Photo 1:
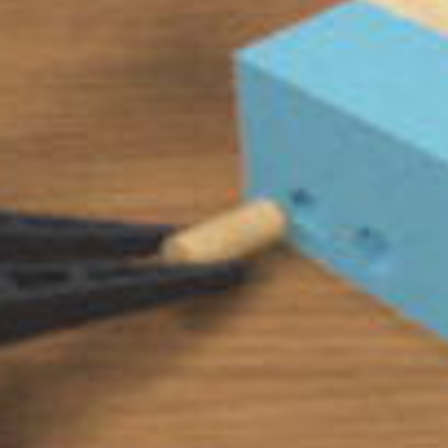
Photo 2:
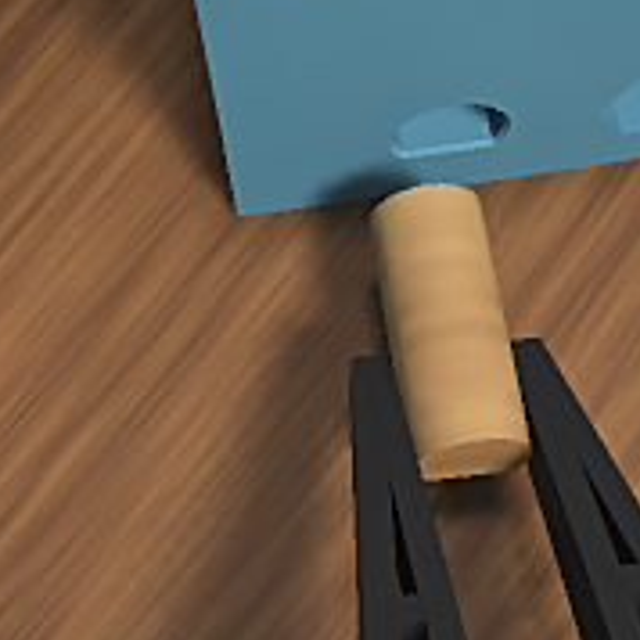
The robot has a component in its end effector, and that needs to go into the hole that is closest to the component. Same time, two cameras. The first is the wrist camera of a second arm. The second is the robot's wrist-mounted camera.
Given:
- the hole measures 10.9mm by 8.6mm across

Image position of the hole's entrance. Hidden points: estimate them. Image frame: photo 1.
(306, 214)
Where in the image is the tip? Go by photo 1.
(268, 222)
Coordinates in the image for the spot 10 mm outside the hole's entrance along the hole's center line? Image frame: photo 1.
(273, 233)
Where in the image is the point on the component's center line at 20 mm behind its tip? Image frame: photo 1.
(198, 253)
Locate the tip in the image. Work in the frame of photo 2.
(424, 214)
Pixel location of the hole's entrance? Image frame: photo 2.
(450, 135)
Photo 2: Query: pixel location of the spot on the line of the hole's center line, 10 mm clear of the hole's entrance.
(468, 228)
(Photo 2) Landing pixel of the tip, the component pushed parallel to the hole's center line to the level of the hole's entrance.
(411, 140)
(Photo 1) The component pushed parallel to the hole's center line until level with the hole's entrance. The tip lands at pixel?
(295, 207)
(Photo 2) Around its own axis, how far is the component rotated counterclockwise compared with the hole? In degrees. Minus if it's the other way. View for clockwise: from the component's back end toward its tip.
-6
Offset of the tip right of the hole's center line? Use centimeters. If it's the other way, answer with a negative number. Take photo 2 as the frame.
-0.38
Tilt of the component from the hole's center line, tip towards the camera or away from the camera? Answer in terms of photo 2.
away
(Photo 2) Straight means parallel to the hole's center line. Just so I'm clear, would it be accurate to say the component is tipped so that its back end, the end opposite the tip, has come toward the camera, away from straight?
Yes
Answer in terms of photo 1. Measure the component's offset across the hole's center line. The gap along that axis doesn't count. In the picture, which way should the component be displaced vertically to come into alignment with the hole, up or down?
Down
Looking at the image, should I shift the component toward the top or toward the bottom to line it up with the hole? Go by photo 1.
Shift it toward the bottom of the image.
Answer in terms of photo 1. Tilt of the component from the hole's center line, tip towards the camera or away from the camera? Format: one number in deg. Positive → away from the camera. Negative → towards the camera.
4
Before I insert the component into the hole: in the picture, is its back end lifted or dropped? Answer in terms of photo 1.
Lifted
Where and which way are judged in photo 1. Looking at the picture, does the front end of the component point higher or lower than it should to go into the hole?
lower
